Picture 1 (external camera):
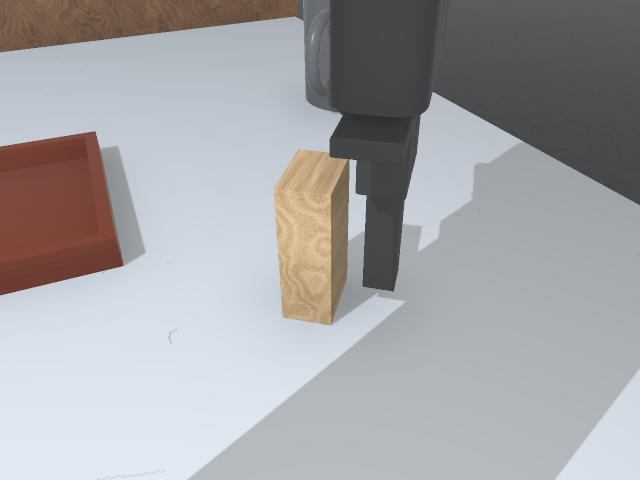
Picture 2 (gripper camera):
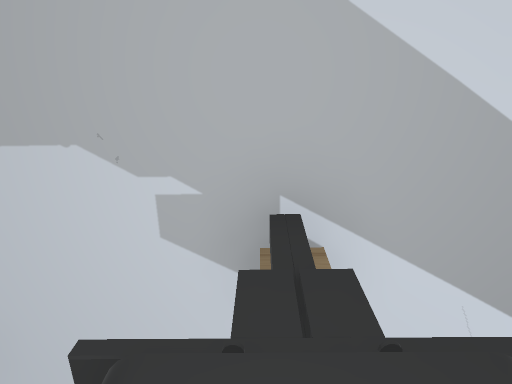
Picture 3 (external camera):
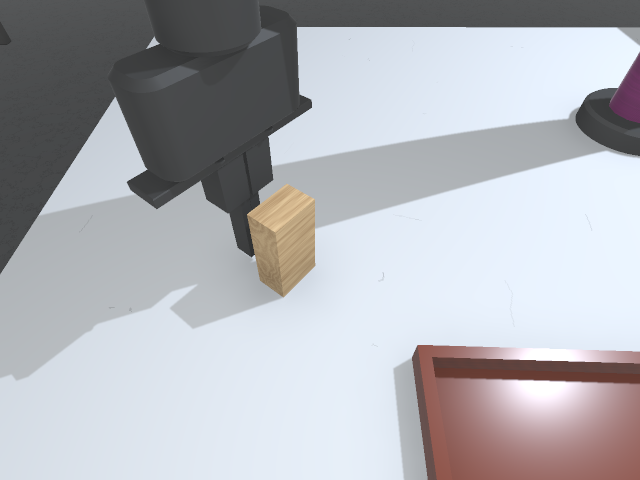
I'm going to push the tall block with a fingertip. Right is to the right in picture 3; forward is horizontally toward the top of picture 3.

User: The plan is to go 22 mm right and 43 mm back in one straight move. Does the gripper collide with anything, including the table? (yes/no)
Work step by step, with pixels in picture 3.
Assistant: Path of the gripper's tip: (252, 246) to (279, 300)
Height above the table: 12 mm to 12 mm
After 10 mm, a finger hits the tall block at (279, 190).
Answer: yes
